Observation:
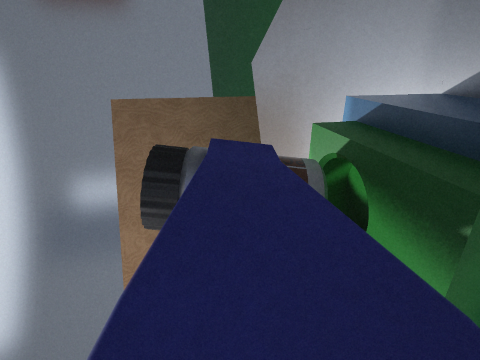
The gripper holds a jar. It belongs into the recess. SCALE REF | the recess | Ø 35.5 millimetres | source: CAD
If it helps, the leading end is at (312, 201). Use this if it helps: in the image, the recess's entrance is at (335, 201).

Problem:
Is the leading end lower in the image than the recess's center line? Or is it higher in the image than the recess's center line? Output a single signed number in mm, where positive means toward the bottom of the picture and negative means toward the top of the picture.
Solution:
-0.9
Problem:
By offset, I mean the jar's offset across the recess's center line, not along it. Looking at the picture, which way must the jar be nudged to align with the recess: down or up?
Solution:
Down
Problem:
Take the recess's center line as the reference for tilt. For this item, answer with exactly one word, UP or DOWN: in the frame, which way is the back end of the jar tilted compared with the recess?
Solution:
UP
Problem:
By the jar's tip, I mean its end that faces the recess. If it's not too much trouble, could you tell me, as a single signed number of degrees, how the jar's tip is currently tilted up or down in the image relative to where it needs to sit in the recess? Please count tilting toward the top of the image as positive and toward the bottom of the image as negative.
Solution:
-12.1°
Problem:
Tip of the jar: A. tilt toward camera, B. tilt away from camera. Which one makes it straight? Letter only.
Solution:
B
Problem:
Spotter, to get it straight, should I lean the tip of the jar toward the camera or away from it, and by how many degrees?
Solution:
Away from the camera, 7.1°
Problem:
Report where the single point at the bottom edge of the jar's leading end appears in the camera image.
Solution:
(310, 240)
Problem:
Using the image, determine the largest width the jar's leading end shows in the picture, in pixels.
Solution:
76 px
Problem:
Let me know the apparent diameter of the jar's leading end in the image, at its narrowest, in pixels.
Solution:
26 px
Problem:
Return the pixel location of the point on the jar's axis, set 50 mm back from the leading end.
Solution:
(188, 189)
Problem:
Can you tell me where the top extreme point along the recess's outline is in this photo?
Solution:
(328, 158)
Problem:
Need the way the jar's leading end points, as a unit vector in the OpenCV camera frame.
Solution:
[0.99, 0.10, 0.08]
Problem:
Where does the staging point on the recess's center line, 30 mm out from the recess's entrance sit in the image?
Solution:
(265, 209)
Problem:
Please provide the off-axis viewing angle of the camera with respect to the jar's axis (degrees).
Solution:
70.5 degrees
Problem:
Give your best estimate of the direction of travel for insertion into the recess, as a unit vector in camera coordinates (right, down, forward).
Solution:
[0.97, -0.09, 0.23]
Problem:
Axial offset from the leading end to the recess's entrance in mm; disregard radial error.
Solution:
9.5 mm
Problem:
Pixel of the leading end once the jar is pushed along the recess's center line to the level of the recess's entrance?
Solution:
(333, 199)
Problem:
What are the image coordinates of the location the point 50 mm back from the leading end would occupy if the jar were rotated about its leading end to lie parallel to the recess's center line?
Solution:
(187, 217)
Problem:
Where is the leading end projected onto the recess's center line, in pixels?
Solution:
(314, 203)
